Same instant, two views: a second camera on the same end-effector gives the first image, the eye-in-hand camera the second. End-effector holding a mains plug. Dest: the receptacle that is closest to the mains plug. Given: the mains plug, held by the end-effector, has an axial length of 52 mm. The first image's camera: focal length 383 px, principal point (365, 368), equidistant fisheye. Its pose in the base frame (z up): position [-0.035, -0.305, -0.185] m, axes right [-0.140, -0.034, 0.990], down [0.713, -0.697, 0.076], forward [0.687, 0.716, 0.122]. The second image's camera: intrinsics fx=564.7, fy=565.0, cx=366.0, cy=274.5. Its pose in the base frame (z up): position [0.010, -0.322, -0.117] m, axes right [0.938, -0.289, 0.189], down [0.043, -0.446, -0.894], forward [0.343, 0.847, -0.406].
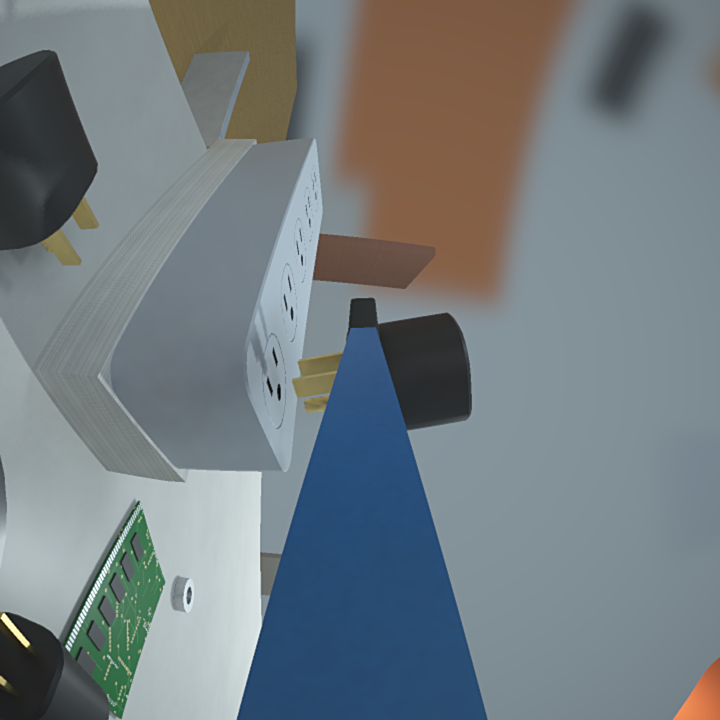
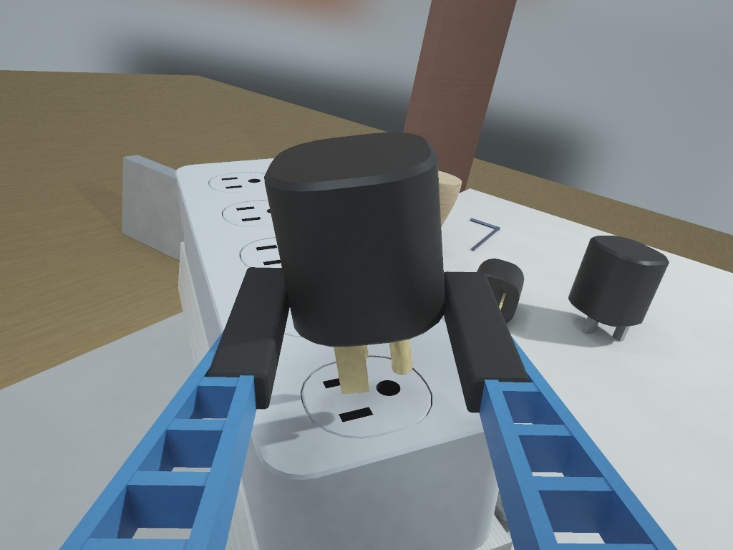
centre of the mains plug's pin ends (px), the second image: (377, 372)
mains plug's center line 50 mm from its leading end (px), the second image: (351, 166)
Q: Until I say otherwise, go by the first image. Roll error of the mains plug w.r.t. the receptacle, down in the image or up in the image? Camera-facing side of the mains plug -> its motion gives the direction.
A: up
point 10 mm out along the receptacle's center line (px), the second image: (367, 360)
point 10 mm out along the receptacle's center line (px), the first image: (304, 380)
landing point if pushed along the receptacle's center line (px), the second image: (376, 401)
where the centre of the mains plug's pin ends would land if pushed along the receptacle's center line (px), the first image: (274, 392)
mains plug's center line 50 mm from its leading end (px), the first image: (453, 366)
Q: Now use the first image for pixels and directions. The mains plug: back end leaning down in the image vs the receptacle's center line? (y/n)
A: no
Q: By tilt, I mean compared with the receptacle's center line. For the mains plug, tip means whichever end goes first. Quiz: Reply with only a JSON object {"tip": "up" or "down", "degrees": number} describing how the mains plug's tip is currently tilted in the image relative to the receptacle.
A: {"tip": "down", "degrees": 7}
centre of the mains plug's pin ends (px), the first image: (301, 391)
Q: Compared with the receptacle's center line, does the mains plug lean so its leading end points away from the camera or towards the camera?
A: away
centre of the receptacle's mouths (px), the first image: (275, 381)
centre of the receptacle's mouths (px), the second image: (366, 393)
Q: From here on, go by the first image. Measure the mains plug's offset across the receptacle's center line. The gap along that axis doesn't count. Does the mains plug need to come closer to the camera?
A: No.
